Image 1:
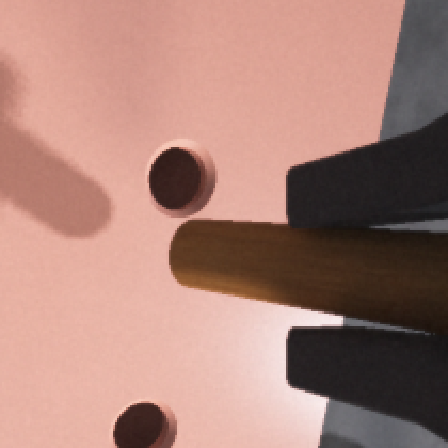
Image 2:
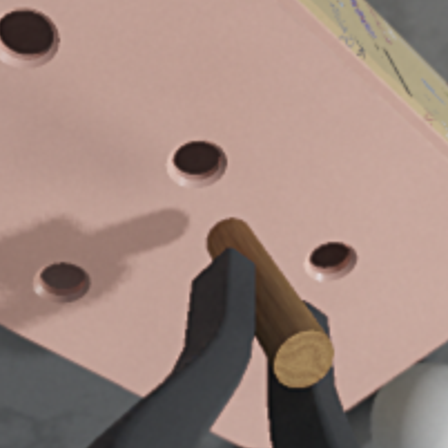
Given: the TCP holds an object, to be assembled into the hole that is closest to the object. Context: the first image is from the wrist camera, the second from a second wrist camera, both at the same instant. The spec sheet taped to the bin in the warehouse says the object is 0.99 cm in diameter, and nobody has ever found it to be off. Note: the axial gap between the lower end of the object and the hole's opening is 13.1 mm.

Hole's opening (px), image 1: (181, 178)
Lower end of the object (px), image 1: (193, 253)
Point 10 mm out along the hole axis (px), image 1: (212, 179)
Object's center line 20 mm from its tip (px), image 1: (326, 269)
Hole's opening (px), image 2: (197, 164)
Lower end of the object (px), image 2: (229, 240)
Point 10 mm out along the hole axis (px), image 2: (200, 194)
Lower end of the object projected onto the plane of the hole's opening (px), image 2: (223, 198)
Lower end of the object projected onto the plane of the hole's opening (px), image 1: (155, 242)

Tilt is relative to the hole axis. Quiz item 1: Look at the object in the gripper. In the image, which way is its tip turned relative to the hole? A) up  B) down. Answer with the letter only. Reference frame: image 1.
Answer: B

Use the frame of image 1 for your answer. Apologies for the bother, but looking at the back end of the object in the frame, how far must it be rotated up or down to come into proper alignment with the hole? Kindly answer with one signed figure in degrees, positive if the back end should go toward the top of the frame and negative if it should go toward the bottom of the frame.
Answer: -4°

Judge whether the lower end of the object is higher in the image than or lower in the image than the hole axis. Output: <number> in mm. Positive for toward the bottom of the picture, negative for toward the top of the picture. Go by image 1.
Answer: +10.9

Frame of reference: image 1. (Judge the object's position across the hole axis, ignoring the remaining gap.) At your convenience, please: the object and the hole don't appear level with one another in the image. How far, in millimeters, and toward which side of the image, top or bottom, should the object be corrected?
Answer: Toward the top, 10.9 mm

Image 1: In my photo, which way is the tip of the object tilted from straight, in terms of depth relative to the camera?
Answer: Toward the camera

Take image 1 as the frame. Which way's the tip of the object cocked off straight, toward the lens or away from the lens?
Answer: Toward

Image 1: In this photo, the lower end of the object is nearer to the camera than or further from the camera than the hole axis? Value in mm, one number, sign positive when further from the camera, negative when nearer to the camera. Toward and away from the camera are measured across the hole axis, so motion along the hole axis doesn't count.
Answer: -2.7

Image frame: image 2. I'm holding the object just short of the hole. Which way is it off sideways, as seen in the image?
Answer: Right.
